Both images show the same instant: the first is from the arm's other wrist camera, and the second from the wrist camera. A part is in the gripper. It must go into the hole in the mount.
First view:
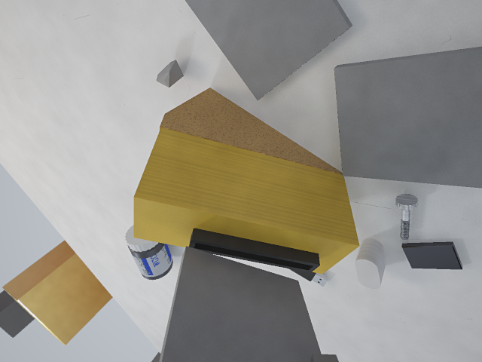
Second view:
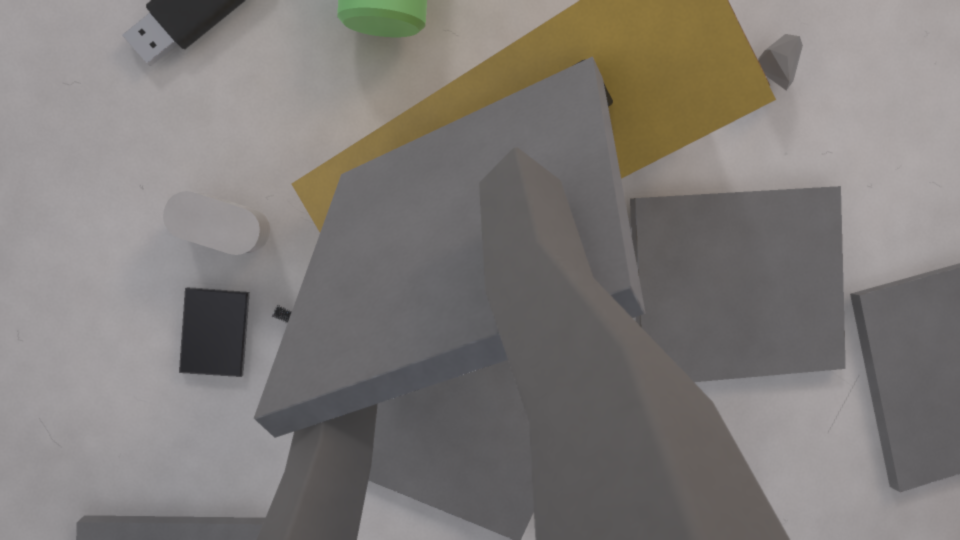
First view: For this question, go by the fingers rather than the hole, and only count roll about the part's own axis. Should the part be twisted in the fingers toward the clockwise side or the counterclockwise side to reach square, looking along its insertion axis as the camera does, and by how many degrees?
the counterclockwise side, 21.1 degrees
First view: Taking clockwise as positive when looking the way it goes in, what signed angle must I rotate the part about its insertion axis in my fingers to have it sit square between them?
-21.1°
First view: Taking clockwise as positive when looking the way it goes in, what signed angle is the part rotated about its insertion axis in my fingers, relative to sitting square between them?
21.1°
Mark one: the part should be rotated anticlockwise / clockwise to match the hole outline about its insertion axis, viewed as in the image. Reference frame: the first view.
anticlockwise
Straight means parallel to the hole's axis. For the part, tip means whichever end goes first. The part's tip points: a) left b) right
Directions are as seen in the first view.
a
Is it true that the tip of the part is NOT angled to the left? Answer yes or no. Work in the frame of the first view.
no
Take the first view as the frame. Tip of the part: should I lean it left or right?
Right.
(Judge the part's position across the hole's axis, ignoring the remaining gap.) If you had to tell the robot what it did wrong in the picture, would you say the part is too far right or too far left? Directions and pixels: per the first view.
I'd say it's too far left.
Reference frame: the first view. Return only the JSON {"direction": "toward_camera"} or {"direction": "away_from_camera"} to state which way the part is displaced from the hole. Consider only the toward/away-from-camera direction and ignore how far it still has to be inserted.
{"direction": "away_from_camera"}
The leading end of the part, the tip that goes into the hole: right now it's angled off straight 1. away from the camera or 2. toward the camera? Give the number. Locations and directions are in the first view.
1
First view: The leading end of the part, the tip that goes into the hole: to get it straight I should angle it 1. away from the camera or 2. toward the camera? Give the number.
2
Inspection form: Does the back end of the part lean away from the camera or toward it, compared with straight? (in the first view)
The back end leans 25.4° toward the camera.
